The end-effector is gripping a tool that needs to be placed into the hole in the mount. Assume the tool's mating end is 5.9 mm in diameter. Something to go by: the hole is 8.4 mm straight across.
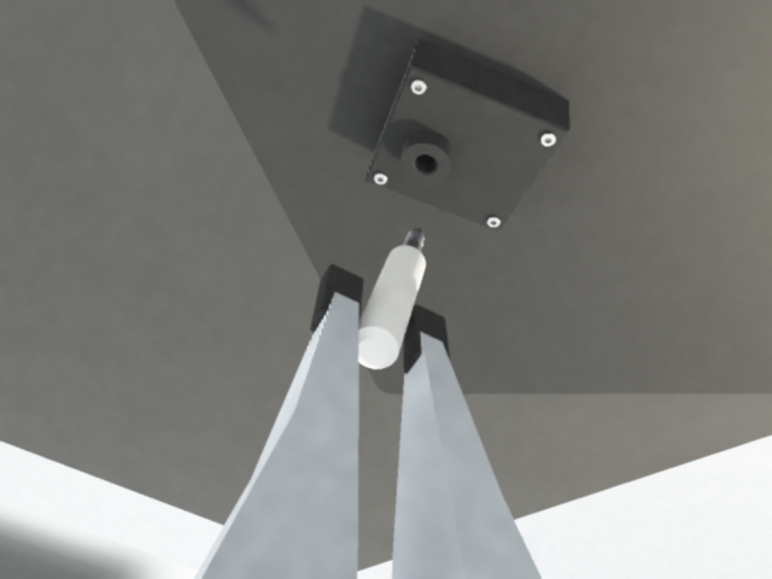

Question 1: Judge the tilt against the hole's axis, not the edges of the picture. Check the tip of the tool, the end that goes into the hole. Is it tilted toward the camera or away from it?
Away from it
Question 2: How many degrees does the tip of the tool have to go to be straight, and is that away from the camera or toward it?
21°, toward the camera
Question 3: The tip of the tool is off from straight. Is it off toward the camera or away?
away
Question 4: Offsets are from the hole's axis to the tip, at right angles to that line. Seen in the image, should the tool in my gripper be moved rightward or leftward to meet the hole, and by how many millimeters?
Leftward, 2.8 mm
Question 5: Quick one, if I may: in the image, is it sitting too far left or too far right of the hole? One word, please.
right
